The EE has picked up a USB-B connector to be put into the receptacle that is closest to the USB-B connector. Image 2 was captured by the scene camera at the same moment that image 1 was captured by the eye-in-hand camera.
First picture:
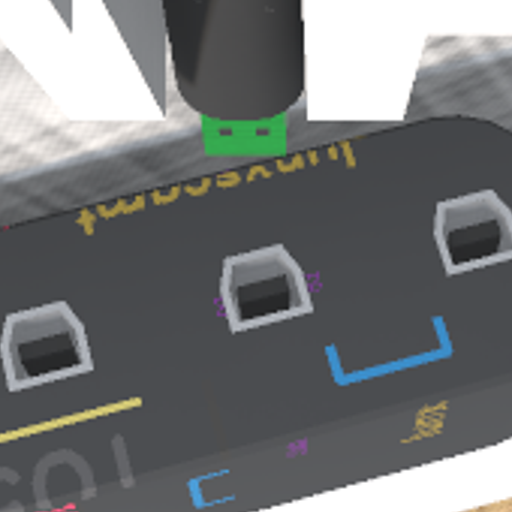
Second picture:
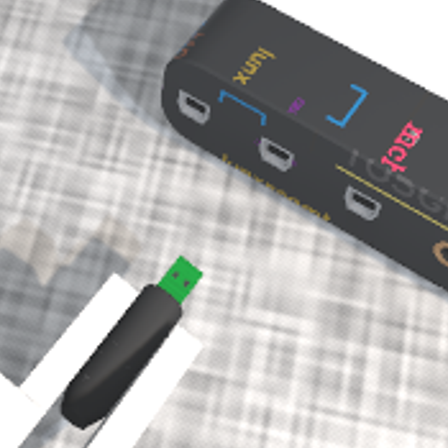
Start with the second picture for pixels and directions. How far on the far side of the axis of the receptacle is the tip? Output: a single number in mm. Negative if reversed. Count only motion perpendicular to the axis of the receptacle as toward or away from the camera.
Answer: 1
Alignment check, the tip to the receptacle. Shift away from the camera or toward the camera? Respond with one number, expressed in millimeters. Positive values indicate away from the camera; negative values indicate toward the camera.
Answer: -1
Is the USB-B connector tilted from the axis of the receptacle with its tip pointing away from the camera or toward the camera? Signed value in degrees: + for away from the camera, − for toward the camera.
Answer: 0
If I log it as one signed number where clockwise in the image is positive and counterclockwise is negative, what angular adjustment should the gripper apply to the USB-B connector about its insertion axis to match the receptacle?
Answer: -16°
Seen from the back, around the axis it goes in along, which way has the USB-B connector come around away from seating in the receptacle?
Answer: Clockwise
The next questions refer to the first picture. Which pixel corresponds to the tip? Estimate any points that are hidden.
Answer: (246, 122)
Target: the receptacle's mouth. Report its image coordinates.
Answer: (262, 286)
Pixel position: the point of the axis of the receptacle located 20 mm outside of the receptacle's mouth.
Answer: (257, 225)
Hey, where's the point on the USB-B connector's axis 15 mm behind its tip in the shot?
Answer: (240, 52)
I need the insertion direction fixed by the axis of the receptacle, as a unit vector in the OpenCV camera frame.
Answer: [0.00, 0.40, 0.92]
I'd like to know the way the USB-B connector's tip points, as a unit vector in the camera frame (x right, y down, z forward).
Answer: [-0.01, 0.40, 0.92]
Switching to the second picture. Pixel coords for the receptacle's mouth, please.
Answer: (275, 155)
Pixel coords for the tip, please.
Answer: (188, 269)
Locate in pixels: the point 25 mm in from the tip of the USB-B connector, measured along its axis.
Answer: (135, 336)
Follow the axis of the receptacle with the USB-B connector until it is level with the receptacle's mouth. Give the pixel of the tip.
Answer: (275, 156)
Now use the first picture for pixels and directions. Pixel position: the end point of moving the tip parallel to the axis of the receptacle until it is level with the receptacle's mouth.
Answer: (261, 282)
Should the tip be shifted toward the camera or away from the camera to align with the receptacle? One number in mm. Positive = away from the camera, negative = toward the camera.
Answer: -1
